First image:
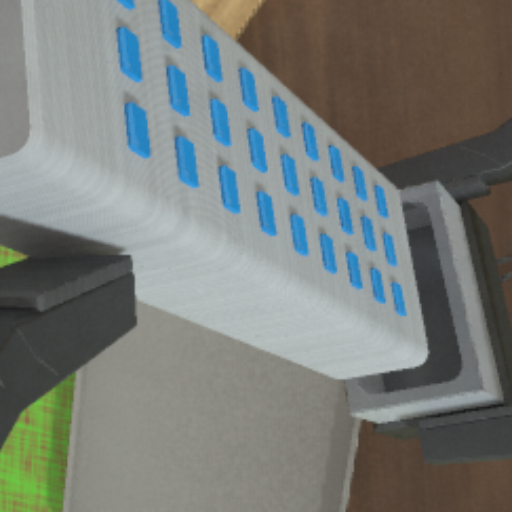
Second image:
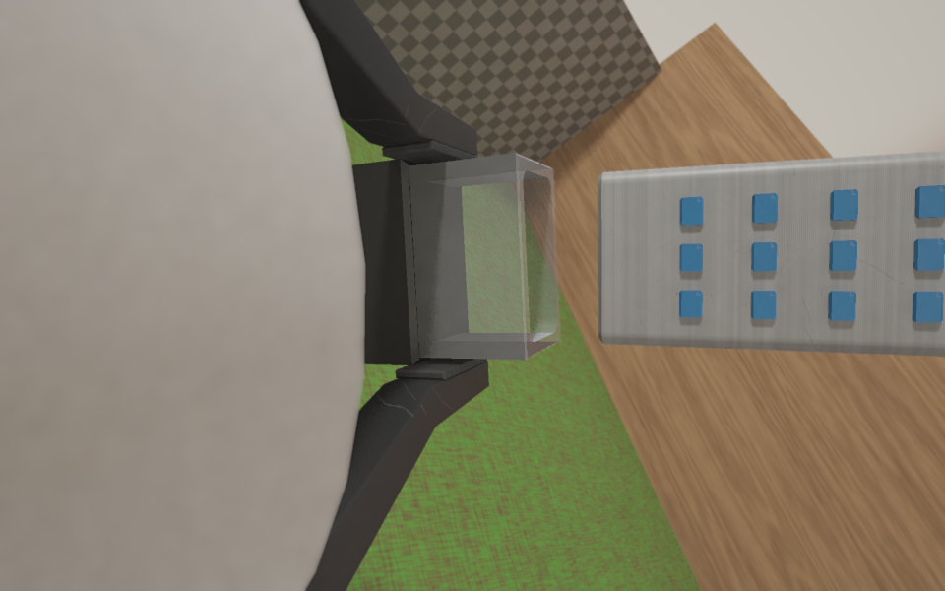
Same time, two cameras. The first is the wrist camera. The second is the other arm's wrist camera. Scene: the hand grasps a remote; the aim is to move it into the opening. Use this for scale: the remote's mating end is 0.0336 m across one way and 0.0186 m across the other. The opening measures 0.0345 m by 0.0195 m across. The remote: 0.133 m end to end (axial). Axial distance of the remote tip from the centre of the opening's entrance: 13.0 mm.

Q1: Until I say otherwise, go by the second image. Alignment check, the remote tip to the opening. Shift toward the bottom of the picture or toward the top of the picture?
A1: Up

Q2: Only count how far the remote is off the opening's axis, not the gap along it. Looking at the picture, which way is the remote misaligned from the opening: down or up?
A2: Down

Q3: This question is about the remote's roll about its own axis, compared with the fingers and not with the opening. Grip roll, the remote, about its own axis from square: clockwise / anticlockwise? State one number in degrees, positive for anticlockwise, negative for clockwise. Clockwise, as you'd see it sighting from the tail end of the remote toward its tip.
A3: +13.6

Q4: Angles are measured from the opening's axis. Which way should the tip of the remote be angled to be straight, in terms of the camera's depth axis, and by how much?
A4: Away from the camera, 2.7°

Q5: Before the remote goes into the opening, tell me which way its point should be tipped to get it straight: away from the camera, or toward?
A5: Away

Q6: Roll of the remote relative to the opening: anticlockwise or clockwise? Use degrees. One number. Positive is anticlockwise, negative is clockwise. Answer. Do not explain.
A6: -1.1

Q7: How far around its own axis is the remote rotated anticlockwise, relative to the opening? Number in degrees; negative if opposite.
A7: -1.1

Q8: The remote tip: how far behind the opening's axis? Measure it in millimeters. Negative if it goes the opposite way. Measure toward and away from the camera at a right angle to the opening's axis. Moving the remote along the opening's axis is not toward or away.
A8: +2

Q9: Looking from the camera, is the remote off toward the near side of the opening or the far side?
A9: Far side

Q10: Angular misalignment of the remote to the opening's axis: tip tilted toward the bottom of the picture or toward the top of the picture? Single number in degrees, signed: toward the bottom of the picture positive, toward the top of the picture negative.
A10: -2.0

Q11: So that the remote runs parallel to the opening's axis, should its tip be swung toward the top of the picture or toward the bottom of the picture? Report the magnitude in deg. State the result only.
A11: Down, 2.0°
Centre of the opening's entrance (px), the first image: (393, 295)
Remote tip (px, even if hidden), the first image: (363, 280)
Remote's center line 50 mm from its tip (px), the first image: (263, 216)
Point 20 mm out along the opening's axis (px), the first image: (367, 278)
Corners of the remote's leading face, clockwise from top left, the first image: (306, 206), (394, 185), (426, 361), (332, 377)
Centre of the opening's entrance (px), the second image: (541, 256)
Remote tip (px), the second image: (605, 258)
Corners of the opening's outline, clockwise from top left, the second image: (522, 168), (551, 179), (557, 331), (530, 343)
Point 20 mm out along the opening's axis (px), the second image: (637, 251)
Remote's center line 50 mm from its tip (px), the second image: (889, 255)
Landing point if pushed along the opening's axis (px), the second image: (544, 261)
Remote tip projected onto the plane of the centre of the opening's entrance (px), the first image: (380, 291)
